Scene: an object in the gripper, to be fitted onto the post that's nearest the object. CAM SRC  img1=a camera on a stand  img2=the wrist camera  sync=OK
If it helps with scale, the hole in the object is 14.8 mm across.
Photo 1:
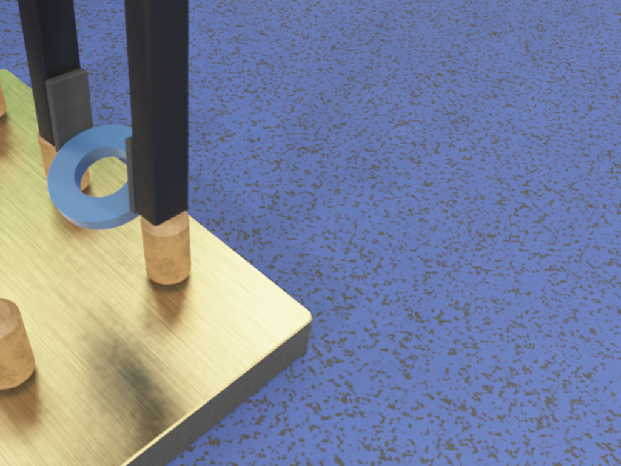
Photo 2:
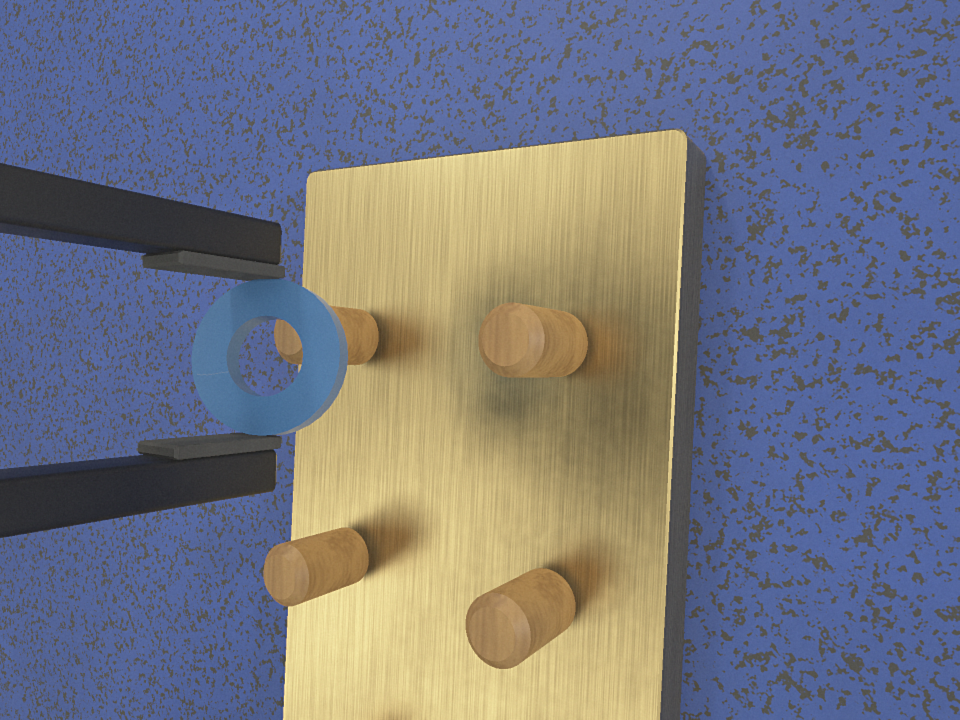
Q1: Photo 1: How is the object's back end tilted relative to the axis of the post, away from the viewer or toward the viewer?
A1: Toward

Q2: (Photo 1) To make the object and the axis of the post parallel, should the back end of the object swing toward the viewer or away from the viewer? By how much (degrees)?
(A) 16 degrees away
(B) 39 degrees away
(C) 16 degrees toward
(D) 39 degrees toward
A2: A
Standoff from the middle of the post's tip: 0.016 m
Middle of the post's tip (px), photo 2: [289, 332]

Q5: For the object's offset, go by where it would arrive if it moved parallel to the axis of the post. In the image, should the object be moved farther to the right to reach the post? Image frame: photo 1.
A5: Yes
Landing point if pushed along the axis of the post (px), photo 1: [115, 225]
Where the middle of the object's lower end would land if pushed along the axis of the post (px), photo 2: [333, 360]
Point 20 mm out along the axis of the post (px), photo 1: [160, 158]
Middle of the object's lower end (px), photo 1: [108, 180]

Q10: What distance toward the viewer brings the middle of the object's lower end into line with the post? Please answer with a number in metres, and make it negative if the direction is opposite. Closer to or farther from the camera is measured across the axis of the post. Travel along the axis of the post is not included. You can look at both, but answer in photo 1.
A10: -0.002
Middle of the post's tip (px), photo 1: [164, 214]
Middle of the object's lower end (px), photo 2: [275, 358]
